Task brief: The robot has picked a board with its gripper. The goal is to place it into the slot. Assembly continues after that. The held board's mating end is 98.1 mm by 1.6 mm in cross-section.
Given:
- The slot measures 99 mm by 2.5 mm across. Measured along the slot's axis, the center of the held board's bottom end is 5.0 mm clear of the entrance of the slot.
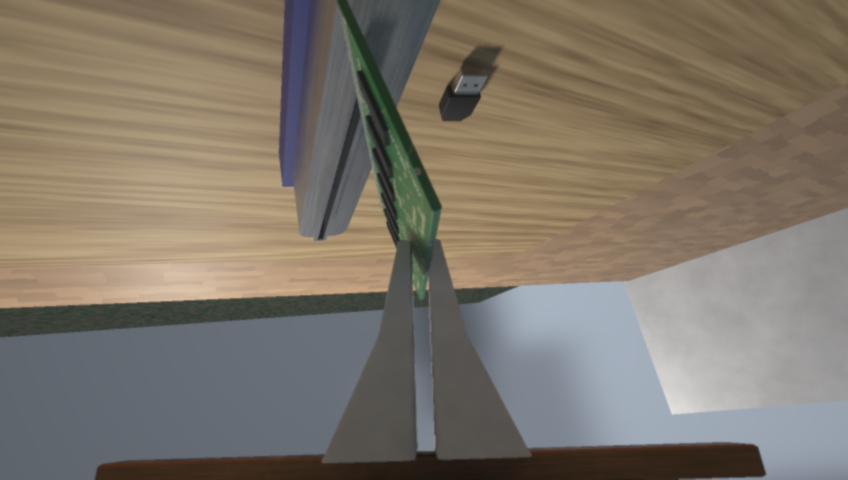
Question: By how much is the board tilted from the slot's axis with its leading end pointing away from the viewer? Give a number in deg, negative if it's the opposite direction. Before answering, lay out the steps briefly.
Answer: If it were straight, the board would be seen about 58° from end-on
It's seen about 62° from end-on
Its back end leans 62 - 58 = 4° away from the viewer, so its leading end points toward the viewer
Final answer: -4
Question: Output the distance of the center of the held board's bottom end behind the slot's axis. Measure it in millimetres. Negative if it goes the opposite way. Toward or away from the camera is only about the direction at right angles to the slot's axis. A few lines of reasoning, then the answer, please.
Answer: Leading end at (369, 142), slot at (335, 185)
Gap along the axis ≈ 5.0 mm
Pushed straight in, it lands at (366, 127)
Its miss has a component of 53.1 px toward the viewer
Scale that way ≈ 1.69 px/mm
Offset = 53.1 / 1.69 = 31.4 mm
Final answer: -31.4
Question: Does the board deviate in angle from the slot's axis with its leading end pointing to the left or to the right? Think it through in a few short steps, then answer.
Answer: Leading end at (369, 142)
30 mm back along its center line: (411, 240)
If it were straight, that would be at (389, 244)
The difference has a component of 23.9 px to the right
At about 3.93 px/mm, that's 23.9 / 3.93 = 6.1 mm
Its back end leans asin(6.1 / 30) = 12° that way, so its leading end points to the left
Final answer: Left
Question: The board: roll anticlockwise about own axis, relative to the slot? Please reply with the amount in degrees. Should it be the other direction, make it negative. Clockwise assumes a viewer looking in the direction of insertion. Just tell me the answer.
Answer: 19
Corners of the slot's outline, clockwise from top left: (357, 91), (367, 92), (323, 238), (317, 238)
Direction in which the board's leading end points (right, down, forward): [-0.39, -0.89, 0.24]
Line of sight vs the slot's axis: 62°
